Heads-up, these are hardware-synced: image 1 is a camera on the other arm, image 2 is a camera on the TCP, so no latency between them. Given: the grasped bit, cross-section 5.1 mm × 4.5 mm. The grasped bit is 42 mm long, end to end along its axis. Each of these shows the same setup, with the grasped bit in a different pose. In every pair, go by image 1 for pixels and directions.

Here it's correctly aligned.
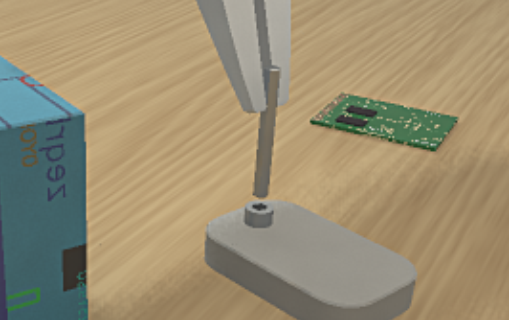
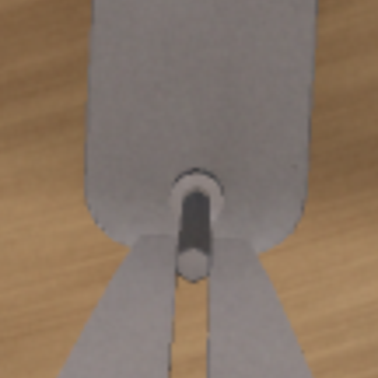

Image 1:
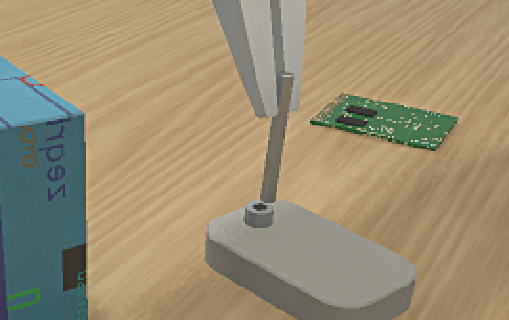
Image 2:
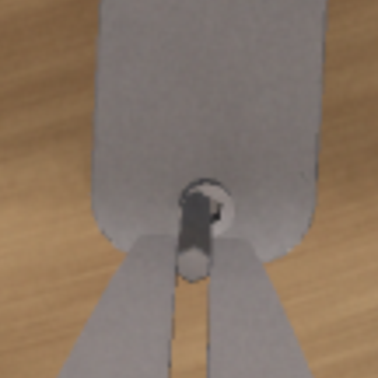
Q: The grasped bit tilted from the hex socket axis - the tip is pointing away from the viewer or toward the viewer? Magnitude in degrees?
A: toward, 2.0°
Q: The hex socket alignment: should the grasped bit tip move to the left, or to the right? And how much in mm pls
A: left, 2.4 mm
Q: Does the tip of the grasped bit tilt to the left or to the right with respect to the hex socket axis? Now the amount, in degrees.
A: left, 2.4°
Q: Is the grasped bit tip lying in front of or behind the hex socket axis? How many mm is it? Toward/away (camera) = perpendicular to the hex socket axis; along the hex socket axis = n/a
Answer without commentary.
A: behind, 0.6 mm

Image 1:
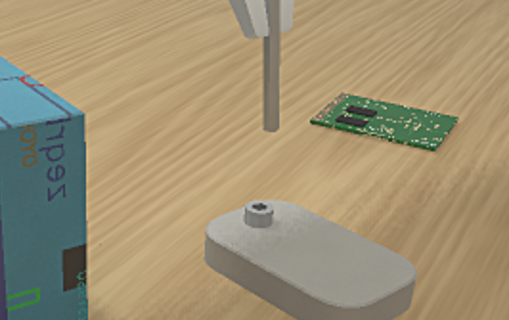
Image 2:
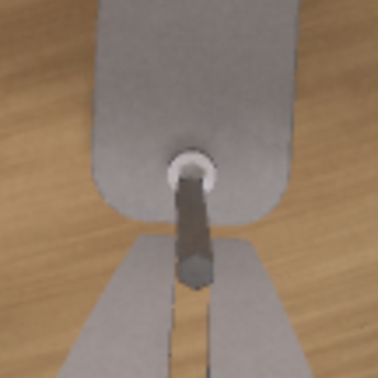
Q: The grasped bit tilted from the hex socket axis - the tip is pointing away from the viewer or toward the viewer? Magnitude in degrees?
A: toward, 1.3°
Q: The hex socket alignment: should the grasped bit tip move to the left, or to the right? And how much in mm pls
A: left, 1.4 mm
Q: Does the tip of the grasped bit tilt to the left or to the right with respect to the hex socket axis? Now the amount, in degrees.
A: right, 5.0°
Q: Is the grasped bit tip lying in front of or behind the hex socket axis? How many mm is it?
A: in front, 1.1 mm
